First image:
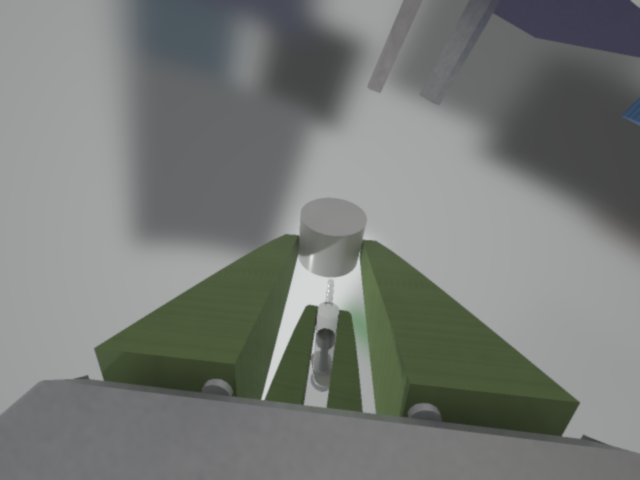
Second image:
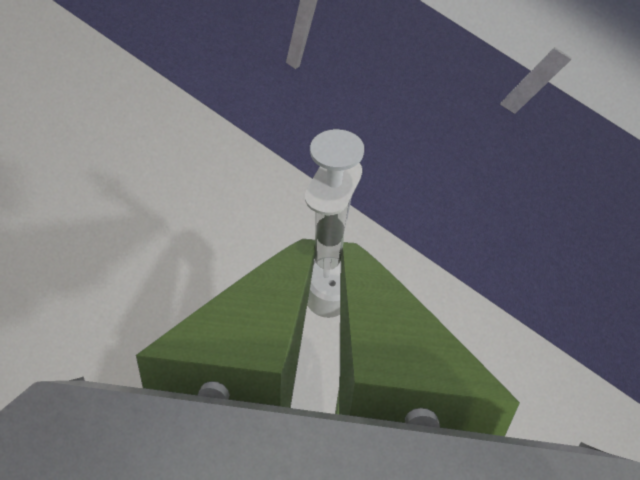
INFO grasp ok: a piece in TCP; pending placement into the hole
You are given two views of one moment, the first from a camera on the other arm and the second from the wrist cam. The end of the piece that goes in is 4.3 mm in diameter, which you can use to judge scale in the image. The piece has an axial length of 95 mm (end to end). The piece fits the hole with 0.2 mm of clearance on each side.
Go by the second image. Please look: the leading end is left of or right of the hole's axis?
Left
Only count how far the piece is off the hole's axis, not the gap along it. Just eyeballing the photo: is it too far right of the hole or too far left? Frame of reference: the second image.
It's too far left.
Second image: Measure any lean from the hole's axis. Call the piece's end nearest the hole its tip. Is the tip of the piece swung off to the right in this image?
Yes.
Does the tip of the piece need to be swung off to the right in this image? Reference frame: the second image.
No.
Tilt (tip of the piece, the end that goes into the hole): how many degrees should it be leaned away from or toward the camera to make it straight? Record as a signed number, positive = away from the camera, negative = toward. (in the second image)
-7°
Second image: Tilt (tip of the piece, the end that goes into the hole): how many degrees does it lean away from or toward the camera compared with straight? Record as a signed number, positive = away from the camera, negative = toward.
7°
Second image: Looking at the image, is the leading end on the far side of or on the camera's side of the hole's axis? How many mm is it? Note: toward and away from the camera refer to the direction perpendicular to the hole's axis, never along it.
Camera's side, 2 mm
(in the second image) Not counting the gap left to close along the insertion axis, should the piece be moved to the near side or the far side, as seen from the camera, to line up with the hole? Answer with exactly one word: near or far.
far
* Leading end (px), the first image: (331, 281)
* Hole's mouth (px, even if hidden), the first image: (324, 265)
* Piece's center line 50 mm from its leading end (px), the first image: (325, 340)
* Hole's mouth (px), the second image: (332, 283)
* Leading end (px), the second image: (326, 275)
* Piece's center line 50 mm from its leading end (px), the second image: (330, 229)
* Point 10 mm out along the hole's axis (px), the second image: (334, 275)
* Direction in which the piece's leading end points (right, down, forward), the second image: [0.03, 0.50, 0.86]
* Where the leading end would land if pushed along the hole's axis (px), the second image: (324, 283)
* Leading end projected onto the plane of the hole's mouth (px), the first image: (333, 268)
